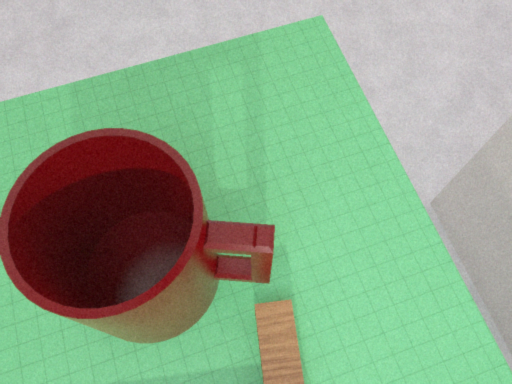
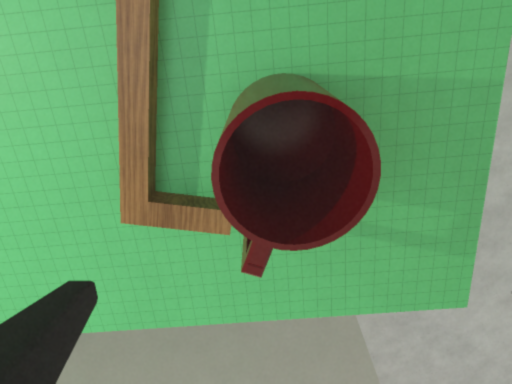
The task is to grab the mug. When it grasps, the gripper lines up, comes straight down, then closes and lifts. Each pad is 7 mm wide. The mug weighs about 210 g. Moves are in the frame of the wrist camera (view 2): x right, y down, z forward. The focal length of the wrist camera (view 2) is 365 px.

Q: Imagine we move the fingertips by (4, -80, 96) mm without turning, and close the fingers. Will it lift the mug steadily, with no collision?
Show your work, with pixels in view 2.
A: Open fingertips: (187, 81) and (386, 77)
Their height above the table: 54 mm
Way in: clear.
The fingers overlap it by 36 mm from their tips.
They only catch its edge, so the first finger pushes it aside.
Answer: No

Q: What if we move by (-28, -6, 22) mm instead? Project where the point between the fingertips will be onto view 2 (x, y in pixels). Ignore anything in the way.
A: (200, 248)

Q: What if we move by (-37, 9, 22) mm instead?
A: (169, 297)
